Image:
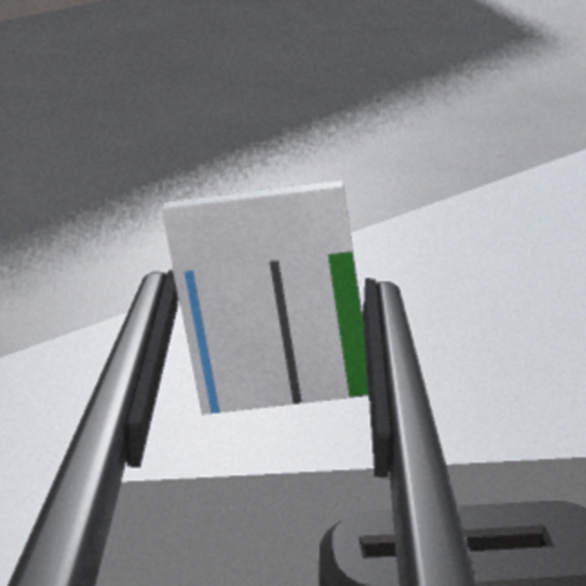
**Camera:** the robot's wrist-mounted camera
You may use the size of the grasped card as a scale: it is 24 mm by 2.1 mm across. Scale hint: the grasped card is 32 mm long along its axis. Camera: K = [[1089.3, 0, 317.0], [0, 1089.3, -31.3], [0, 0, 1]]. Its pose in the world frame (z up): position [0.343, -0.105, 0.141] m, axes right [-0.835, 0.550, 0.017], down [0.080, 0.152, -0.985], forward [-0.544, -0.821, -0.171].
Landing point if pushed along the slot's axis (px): x=286, y=509
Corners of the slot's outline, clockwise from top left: x=363, y=539, x=541, y=528, x=548, y=543, x=367, y=554
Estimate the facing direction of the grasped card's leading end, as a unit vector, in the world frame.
[-0.18, 0.00, -0.98]
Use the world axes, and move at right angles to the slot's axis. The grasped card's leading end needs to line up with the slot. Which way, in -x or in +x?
-x
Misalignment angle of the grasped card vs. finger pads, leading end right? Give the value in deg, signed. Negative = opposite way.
+10
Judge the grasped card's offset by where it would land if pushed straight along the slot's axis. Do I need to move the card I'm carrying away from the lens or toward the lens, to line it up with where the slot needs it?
I need to move it toward the lens.
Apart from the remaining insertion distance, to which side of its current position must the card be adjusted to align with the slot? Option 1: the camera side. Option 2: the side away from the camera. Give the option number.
1
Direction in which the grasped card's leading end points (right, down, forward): [0.14, 0.95, 0.27]
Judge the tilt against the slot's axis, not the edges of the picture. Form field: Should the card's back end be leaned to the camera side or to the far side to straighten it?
The back end should be leaned 6° to the far side.
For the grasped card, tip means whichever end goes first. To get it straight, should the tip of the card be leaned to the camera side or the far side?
Lean it 6° to the camera side.
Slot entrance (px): x=455, y=541
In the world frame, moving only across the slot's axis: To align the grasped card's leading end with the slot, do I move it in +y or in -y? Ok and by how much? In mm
17.8 mm +y
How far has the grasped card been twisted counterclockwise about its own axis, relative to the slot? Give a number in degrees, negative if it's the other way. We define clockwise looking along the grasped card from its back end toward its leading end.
-7
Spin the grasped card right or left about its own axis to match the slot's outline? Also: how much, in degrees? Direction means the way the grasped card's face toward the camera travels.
7° right
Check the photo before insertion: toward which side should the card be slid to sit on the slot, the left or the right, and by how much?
The right, 23.6 mm
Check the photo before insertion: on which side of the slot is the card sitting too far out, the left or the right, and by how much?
The left, 23.6 mm
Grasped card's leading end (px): x=287, y=401
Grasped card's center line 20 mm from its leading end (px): x=266, y=274
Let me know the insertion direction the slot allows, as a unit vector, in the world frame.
[0.00, 0.00, -1.00]
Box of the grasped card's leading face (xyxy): [201, 386, 373, 416]
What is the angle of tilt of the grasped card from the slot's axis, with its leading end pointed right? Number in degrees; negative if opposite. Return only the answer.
+8
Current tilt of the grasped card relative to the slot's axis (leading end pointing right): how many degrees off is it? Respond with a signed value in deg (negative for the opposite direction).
+8
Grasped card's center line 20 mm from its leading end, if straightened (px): x=289, y=266
